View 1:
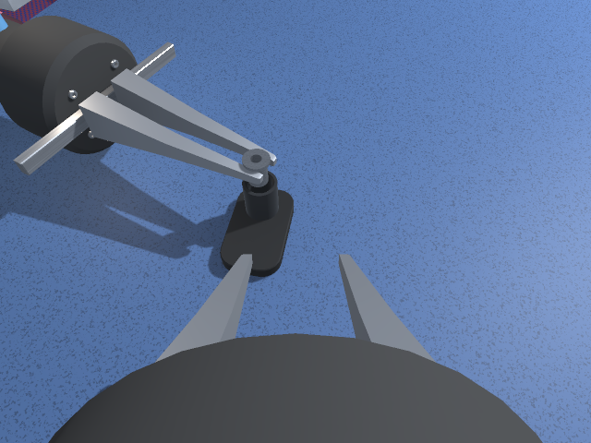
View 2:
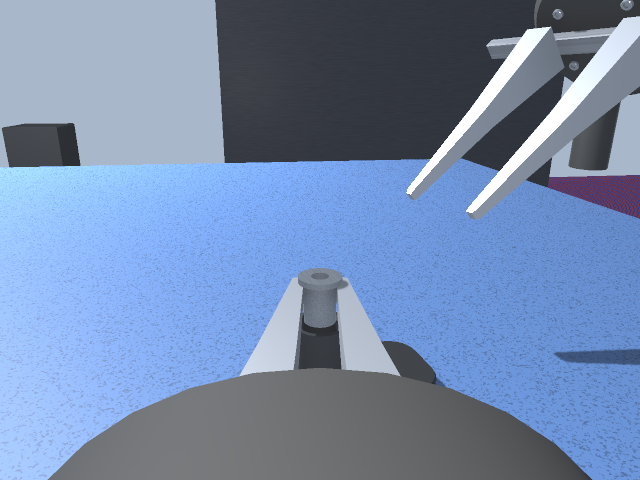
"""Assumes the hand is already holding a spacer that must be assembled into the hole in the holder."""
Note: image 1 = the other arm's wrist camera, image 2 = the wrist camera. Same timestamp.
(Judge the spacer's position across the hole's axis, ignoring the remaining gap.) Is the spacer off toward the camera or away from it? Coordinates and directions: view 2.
toward
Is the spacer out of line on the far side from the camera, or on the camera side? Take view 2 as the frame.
On the camera side, 1.0 mm.
